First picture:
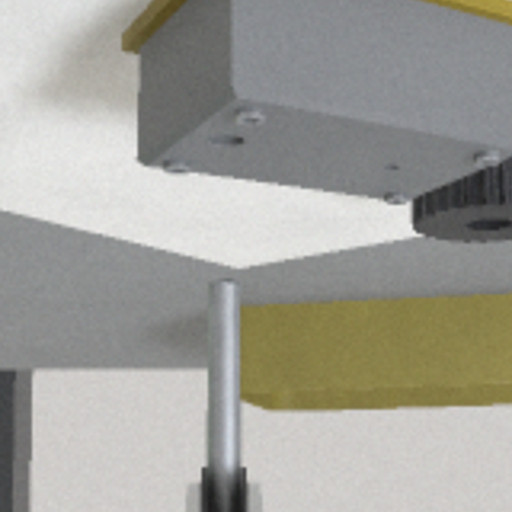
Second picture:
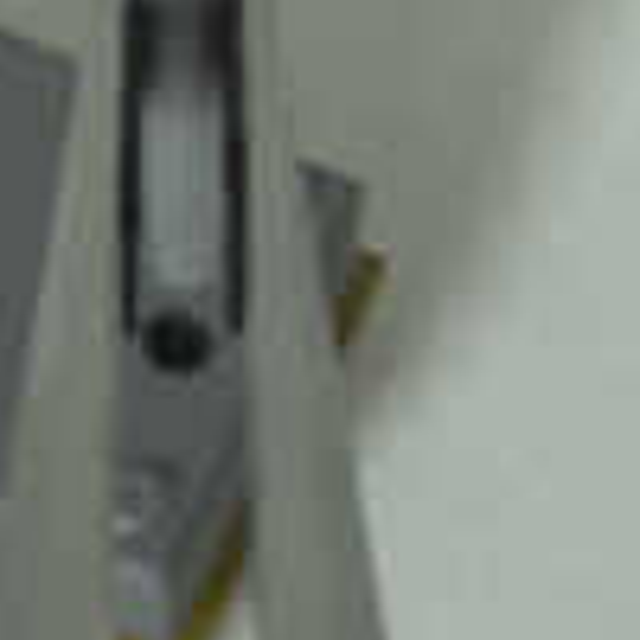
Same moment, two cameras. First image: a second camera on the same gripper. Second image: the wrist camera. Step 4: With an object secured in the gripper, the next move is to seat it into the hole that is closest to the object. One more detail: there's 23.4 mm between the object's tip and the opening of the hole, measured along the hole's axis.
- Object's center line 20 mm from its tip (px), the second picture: (182, 146)
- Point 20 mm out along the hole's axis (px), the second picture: (178, 252)

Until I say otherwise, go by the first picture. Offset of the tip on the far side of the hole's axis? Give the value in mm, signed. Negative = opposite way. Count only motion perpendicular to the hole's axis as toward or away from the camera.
-2
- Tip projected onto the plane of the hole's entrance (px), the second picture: (182, 360)
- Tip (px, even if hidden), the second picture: (182, 259)
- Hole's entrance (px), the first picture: (226, 141)
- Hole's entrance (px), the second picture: (178, 339)
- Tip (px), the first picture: (223, 280)
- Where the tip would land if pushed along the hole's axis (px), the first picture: (224, 137)

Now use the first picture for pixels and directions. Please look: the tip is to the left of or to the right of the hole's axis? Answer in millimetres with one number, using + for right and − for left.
0

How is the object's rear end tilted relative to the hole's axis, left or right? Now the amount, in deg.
0 deg

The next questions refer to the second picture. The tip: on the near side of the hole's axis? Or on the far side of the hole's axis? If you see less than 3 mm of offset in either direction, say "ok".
ok

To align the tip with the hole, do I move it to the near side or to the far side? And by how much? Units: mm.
2 mm to the far side
